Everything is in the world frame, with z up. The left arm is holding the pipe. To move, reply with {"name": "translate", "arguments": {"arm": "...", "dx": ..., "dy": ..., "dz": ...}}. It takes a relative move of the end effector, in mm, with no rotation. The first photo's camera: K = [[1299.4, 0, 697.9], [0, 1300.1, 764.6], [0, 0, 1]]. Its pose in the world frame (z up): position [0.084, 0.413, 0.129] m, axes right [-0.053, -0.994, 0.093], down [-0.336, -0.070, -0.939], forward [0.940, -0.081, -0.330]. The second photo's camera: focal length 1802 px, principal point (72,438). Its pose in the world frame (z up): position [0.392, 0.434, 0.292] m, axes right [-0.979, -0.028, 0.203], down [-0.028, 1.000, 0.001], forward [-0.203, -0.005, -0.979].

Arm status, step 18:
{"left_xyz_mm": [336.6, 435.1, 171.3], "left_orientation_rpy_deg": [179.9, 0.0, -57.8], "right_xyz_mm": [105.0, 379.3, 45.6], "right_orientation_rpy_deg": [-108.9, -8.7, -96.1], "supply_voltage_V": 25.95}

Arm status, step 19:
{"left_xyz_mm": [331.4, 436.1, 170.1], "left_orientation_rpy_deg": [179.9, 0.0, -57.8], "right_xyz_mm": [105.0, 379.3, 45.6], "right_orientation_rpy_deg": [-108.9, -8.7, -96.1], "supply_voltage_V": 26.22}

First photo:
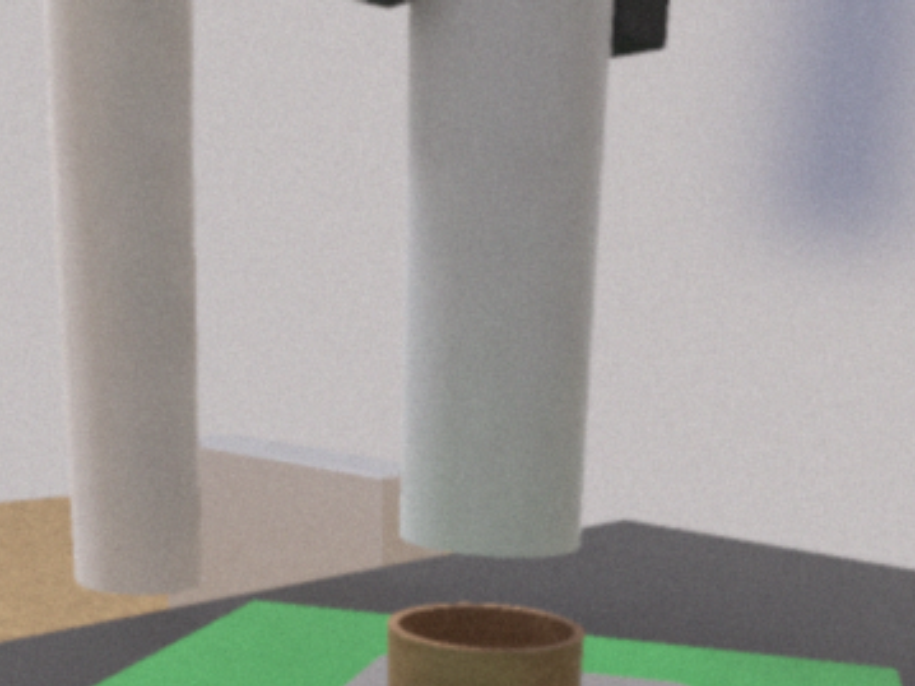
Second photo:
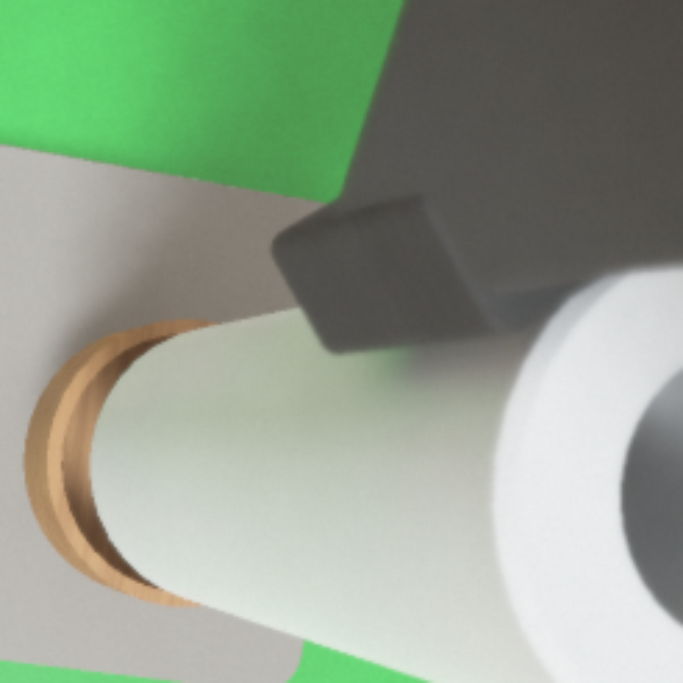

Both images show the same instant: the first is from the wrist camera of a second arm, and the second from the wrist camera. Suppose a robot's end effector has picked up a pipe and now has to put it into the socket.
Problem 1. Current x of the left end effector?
331.4 mm
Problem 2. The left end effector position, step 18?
[336.6, 435.1, 171.3]
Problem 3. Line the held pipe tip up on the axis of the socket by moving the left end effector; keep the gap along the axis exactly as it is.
{"name": "translate", "arguments": {"arm": "left", "dx": 0.0, "dy": 0.0, "dz": 0.0}}
